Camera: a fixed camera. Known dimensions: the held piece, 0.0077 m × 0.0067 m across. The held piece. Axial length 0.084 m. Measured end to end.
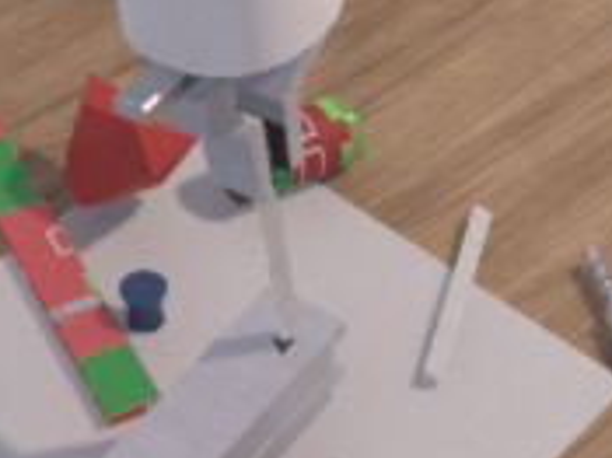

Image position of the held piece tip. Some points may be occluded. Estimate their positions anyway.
(287, 333)
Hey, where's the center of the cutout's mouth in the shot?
(282, 344)
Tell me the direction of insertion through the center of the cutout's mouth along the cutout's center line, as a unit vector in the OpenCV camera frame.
[-0.01, 0.73, 0.68]
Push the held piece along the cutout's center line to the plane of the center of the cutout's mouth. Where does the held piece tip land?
(288, 337)
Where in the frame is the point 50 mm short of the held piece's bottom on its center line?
(266, 222)
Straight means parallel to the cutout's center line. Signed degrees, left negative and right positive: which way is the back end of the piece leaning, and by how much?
-7.0°
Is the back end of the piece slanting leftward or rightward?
It slants leftward.
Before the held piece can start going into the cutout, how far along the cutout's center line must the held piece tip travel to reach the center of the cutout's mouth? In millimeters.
2.3 mm
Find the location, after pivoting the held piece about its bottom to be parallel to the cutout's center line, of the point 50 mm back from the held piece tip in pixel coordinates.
(286, 225)
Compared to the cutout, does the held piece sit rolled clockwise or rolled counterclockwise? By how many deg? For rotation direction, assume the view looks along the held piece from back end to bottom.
Unclear from this view: somewhere between 51.0° clockwise and 6.0° clockwise. A closer look or another angle would help.
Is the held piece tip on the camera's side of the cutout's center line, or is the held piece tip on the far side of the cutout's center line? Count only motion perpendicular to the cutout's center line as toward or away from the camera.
Far side
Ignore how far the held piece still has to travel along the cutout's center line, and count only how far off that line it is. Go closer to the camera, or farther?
Closer.
